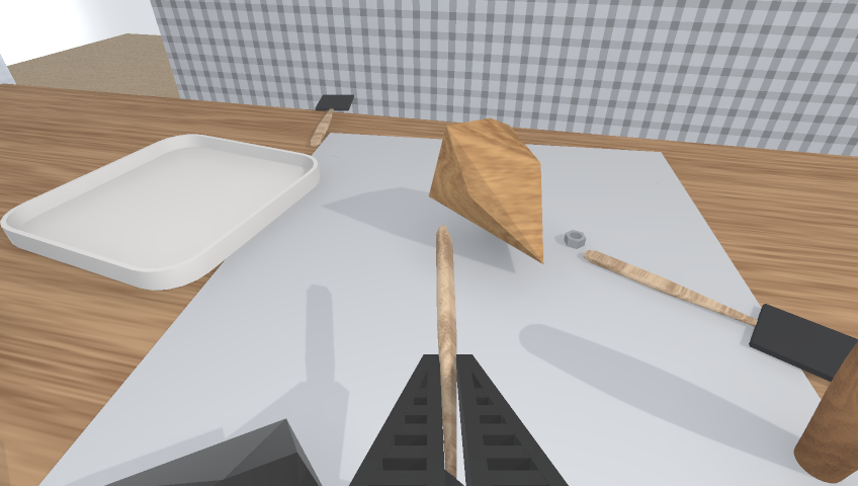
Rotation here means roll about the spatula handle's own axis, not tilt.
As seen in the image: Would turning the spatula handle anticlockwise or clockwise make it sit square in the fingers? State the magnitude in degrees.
Clockwise, 20.4 deg
